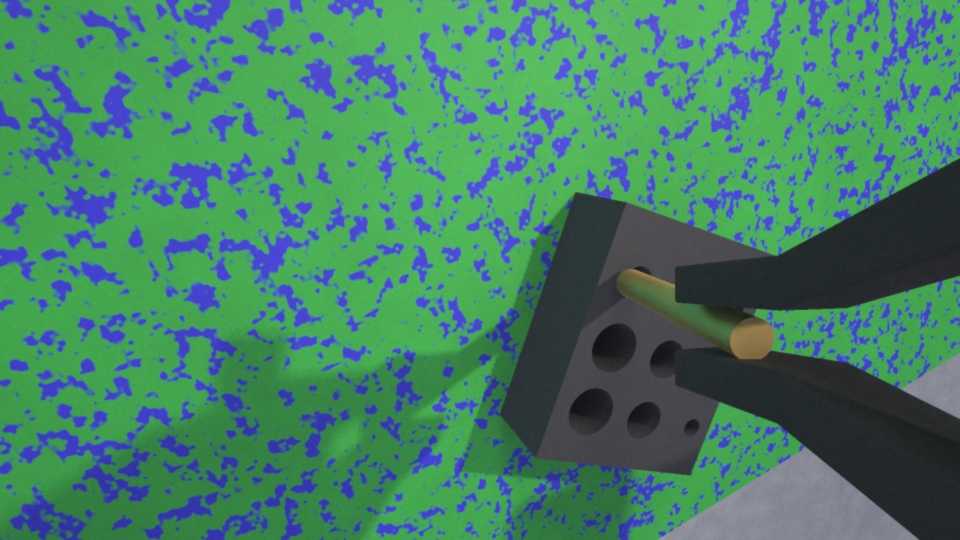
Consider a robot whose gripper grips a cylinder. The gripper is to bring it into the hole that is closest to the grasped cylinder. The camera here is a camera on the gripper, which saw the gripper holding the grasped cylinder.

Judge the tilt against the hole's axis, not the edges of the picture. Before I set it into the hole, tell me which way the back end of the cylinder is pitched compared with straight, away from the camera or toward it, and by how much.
Toward the camera by 17°

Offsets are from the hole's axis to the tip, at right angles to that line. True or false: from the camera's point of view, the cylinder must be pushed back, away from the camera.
True

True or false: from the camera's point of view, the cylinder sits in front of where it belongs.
True
